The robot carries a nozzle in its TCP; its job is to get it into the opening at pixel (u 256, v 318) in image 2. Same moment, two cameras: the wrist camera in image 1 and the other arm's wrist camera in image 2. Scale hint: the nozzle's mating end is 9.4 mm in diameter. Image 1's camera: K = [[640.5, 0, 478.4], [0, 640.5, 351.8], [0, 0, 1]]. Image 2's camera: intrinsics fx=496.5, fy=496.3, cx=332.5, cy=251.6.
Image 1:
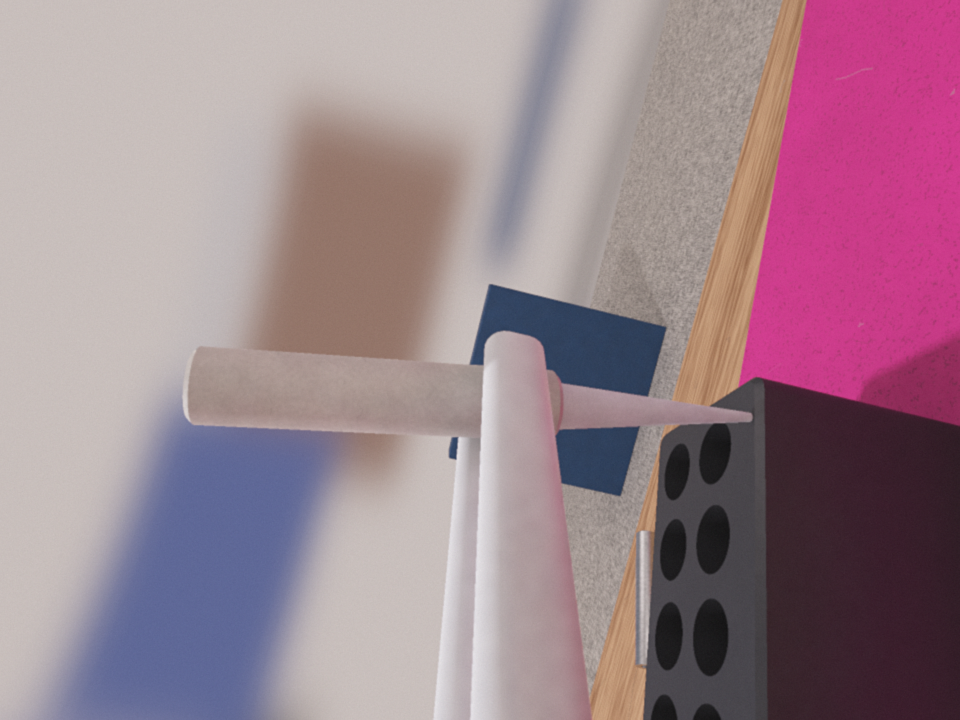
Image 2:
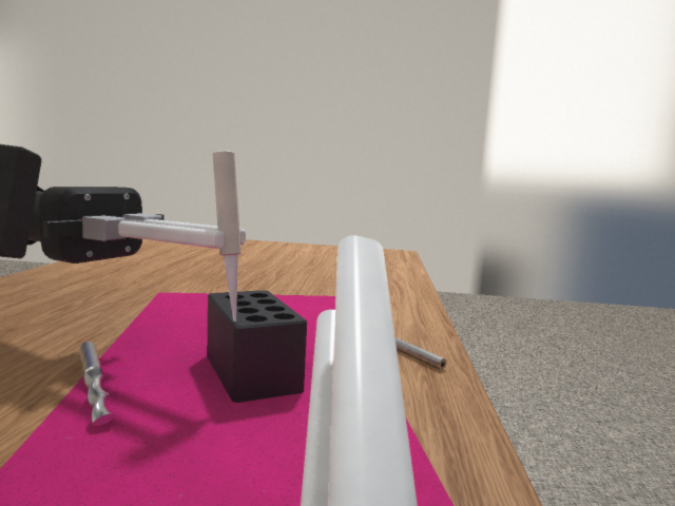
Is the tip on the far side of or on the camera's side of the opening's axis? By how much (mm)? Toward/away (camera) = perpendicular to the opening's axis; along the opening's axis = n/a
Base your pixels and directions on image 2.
camera's side, 7.8 mm
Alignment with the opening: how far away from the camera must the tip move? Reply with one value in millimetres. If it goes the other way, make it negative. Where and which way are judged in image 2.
7.8
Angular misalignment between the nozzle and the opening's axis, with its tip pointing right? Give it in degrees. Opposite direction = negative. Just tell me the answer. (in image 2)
5.4
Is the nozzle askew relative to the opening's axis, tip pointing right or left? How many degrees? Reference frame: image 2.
right, 5.4°
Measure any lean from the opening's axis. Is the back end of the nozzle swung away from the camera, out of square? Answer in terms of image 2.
Yes
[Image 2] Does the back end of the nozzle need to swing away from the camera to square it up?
No
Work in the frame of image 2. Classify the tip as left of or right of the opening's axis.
left
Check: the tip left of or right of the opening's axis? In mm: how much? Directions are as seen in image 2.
left, 13.9 mm
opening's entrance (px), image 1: (714, 452)
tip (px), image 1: (749, 417)
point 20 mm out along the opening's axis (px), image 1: (632, 433)
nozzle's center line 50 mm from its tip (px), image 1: (521, 404)
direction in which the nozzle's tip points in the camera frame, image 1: [0.98, 0.07, 0.19]
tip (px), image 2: (235, 321)
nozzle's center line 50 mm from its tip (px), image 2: (229, 245)
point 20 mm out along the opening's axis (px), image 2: (257, 289)
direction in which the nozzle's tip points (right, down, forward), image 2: [0.07, 1.00, 0.00]
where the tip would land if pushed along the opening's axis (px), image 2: (235, 322)
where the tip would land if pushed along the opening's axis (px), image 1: (751, 417)
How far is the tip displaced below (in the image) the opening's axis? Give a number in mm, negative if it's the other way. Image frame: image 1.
-9.4
